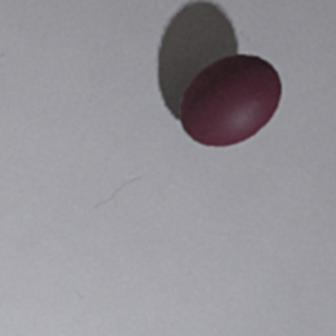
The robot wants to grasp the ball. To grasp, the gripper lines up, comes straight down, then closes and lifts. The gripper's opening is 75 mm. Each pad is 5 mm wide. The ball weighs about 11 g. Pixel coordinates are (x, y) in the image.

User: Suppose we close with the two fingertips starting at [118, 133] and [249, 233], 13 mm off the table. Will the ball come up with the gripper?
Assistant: No.
